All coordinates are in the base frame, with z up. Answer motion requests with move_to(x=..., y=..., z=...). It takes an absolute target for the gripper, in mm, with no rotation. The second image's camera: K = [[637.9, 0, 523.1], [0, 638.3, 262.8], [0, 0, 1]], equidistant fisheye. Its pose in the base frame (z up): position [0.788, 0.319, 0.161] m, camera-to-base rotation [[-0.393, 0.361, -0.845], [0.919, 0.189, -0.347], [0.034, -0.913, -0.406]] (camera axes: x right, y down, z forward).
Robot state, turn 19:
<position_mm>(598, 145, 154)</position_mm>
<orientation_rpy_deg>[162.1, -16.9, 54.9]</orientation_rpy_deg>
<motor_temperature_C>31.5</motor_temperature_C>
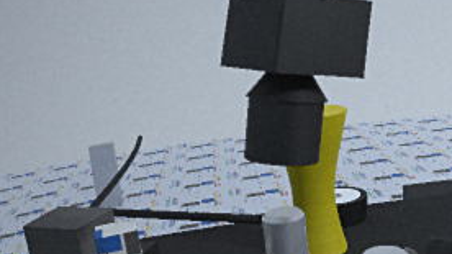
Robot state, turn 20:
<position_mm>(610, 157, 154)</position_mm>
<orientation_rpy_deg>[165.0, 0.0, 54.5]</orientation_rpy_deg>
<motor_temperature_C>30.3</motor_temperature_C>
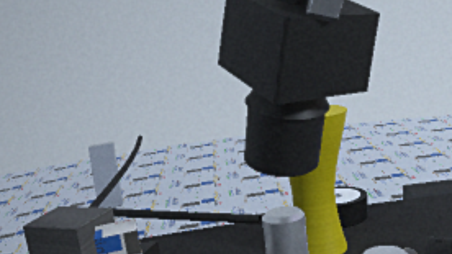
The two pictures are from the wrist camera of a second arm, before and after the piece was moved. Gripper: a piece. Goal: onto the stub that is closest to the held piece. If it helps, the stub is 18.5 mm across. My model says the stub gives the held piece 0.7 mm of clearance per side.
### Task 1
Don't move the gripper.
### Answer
move_to(x=610, y=157, z=154)
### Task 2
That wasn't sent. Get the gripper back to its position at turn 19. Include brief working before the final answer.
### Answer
Now at (610, 157, 154)
Move by (-12, -12, 0)
x: 610 - 12 = 598
y: 157 - 12 = 145
z: 154 + 0 = 154
=> move_to(x=598, y=145, z=154)
